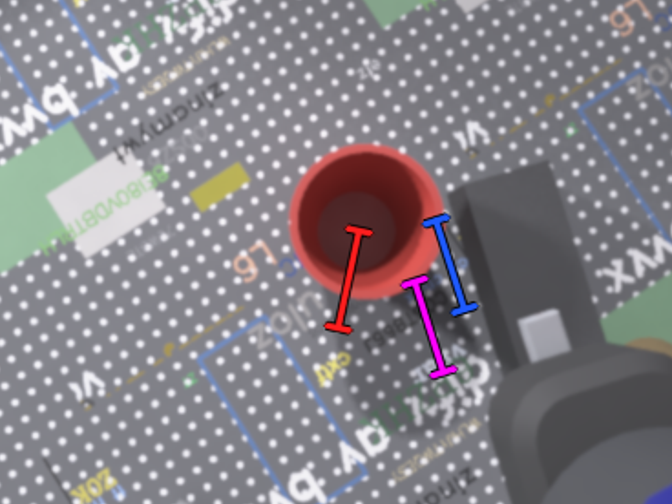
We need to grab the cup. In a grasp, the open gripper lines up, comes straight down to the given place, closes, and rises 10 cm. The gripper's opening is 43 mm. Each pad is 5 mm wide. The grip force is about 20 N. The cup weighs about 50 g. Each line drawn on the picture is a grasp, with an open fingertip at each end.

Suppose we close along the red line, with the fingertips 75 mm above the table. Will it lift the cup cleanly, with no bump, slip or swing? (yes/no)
yes
